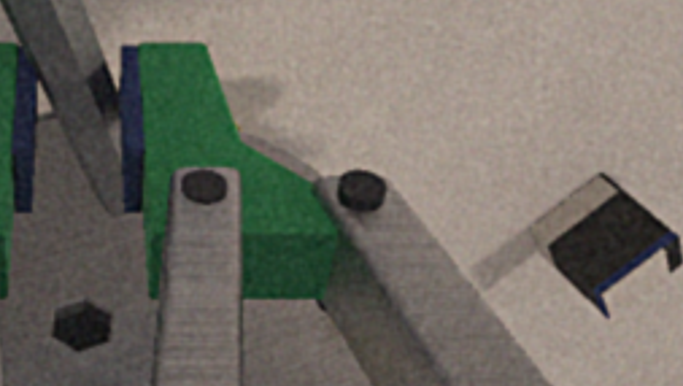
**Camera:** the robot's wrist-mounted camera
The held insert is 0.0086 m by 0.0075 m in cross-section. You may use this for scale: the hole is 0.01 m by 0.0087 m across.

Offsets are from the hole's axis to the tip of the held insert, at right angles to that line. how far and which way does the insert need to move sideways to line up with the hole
4.6 mm left

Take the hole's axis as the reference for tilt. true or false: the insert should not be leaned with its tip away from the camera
true

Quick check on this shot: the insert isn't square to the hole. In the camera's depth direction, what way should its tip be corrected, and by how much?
Toward the camera, 15°

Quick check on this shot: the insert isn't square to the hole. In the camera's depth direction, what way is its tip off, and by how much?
Away from the camera, 15°

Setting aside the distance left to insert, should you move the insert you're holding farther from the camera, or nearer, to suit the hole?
Nearer

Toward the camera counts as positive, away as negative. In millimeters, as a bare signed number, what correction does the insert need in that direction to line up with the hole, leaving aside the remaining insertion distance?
2.9

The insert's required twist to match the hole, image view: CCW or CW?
CCW

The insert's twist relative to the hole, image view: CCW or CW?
CW

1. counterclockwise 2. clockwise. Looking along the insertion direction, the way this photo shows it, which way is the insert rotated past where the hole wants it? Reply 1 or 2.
2

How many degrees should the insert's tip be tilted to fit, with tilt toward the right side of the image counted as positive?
-17°

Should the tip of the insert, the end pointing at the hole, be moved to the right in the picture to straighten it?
No
